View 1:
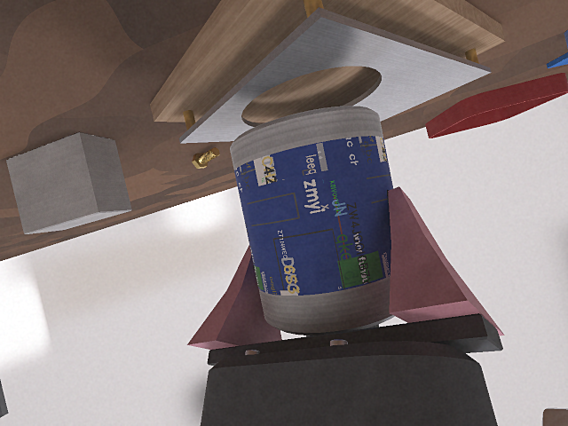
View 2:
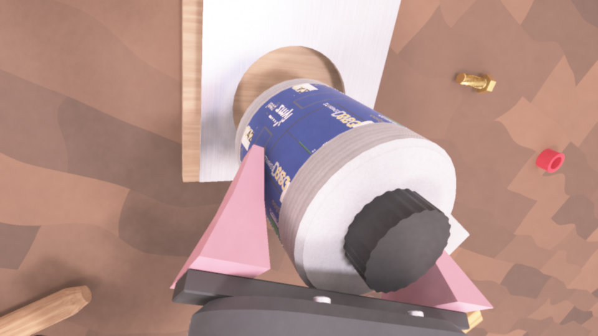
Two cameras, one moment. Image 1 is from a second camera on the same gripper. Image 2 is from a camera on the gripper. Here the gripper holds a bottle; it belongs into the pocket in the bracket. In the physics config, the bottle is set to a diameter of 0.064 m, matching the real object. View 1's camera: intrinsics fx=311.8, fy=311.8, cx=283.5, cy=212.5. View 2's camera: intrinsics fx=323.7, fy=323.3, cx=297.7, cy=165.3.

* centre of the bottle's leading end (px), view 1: [302, 131]
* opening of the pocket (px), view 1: [310, 103]
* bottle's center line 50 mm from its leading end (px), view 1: [324, 244]
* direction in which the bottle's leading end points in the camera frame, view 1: [-0.20, -0.98, -0.02]
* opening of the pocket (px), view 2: [292, 108]
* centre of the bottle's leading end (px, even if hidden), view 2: [294, 139]
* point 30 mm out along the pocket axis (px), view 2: [314, 127]
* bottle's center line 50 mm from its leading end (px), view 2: [343, 188]
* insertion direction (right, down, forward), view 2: [-0.36, -0.45, 0.82]
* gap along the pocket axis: 14.4 mm
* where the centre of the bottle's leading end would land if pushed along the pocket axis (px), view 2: [285, 129]
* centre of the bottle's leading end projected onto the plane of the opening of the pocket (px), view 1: [294, 99]

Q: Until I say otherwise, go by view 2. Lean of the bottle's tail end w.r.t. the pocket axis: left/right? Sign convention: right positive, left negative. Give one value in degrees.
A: 2

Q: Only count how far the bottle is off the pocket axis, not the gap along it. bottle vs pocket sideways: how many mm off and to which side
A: 4.2 mm, left

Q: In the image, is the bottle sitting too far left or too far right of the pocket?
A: Left

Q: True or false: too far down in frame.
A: True

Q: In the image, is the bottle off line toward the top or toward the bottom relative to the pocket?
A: Toward the bottom

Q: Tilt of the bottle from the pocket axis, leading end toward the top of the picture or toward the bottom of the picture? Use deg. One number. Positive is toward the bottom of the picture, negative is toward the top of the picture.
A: -1
